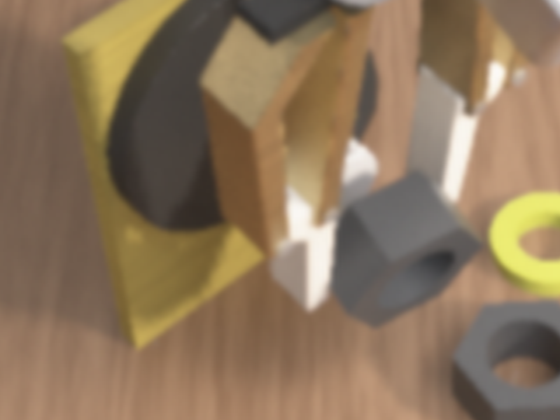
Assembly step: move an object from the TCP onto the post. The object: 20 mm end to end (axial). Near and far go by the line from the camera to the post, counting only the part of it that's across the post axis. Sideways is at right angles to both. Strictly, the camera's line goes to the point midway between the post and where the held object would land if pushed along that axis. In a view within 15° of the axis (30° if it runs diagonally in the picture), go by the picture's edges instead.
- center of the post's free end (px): (347, 189)
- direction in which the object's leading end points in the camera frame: [-0.53, -0.76, 0.38]
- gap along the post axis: 10 mm
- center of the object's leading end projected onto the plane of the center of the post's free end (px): (351, 201)
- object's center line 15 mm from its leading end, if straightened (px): (414, 252)

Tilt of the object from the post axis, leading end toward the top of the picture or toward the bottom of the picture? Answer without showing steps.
up

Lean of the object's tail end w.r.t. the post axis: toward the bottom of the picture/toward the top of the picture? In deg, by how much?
15 degrees down

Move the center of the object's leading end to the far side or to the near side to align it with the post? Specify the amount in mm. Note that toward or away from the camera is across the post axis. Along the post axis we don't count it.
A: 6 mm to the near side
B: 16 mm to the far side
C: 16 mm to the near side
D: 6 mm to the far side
A
